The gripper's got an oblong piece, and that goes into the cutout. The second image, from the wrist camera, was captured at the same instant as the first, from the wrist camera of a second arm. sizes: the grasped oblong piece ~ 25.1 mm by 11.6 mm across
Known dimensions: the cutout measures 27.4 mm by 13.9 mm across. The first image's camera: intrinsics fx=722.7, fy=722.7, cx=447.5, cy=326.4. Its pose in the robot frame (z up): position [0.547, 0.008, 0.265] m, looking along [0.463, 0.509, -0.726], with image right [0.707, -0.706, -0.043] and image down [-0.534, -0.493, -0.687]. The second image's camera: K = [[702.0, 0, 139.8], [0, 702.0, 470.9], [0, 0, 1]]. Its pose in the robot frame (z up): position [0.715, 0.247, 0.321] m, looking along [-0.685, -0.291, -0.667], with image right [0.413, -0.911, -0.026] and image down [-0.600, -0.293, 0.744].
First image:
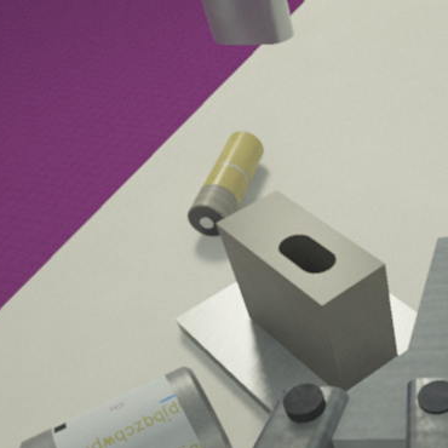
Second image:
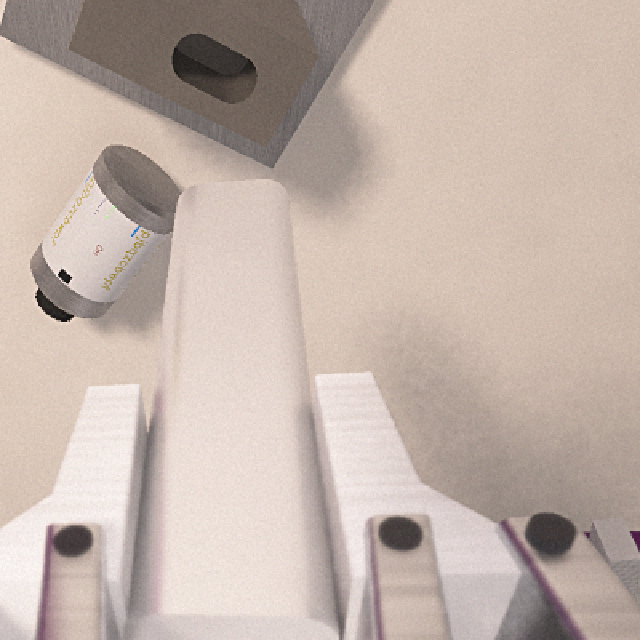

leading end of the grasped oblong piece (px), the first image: (254, 36)
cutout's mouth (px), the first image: (306, 253)
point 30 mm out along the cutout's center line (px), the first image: (291, 188)
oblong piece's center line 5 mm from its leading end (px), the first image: (249, 19)
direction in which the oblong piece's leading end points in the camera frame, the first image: [0.10, 0.72, 0.69]
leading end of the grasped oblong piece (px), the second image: (232, 206)
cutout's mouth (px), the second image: (214, 69)
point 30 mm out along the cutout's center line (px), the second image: (219, 109)
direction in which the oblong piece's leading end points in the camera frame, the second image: [0.09, -0.72, 0.68]
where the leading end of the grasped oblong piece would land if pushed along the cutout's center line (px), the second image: (215, 70)
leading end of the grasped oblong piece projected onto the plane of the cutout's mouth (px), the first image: (307, 253)
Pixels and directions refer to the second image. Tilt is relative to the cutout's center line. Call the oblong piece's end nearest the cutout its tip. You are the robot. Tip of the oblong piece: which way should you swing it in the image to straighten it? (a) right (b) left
b
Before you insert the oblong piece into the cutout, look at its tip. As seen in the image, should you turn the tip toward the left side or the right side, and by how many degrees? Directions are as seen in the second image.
The left side, 3 degrees
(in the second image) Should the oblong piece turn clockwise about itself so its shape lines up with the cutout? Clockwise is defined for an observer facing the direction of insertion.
yes
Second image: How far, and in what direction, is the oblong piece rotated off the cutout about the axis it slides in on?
31 degrees counterclockwise
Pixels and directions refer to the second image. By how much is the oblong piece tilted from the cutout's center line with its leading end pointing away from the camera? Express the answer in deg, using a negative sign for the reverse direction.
+2
